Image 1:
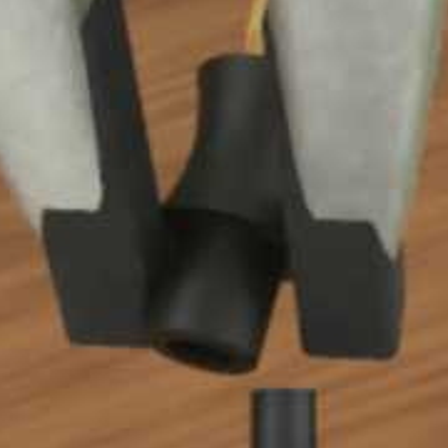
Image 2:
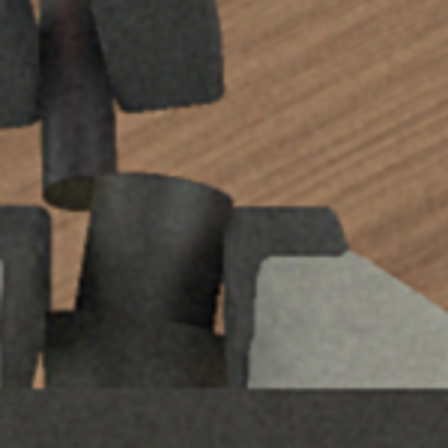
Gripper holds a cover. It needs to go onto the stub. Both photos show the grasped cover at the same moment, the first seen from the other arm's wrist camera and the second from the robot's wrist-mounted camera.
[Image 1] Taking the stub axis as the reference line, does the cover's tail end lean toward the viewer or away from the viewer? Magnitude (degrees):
14° away

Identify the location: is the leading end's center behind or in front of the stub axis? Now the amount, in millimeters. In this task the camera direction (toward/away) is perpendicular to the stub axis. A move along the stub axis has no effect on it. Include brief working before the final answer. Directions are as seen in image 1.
Image 1: leading end at (200, 353), stub at (283, 389)
Image 2: leading end at (165, 187), stub at (80, 194)
Let g be the gap along the axis, d the offset away from image 1's camera, and s the offset to the right in image 1
s ≈ -8.3 mm
In image 1 it looks 3.5 mm out along the axis: 1.0 g - 0.05 d = 3.5
In image 2 it looks -0.2 mm out along the axis: 0.89 g + 0.44 d + 0.09 s = -0.2
Solving: g = 3.2 mm, d = -5.3 mm
So: 5.3 mm in front

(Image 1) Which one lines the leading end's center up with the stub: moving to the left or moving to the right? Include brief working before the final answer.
Leading end at (200, 353), stub at (283, 389)
Gap along the axis ≈ 3.3 mm
Pushed straight on, it lands at (199, 387)
Its miss has a component of 83.9 px to the left
Scale that way ≈ 10.15 px/mm
Offset = 83.9 / 10.15 = 8.3 mm
So: right

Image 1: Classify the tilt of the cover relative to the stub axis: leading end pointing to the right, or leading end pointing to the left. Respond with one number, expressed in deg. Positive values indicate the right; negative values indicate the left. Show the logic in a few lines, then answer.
Leading end at (200, 353)
20 mm back along its center line: (253, 172)
If it were straight, that would be at (202, 151)
The difference has a component of 50.8 px to the right
At about 9.9 px/mm, that's 50.8 / 9.9 = 5.1 mm
Its tail end leans asin(5.1 / 20) = 15° that way, so its leading end points to the left
So: -15
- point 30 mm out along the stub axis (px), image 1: (284, 97)
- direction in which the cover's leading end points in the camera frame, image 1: [-0.24, 0.87, -0.44]
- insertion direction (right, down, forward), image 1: [0.01, 0.98, -0.21]
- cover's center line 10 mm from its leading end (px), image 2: (145, 310)
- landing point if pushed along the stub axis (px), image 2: (163, 152)

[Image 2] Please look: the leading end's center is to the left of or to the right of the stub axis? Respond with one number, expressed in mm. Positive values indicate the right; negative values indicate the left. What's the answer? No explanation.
7.1

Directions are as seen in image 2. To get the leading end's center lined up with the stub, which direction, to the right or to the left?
left
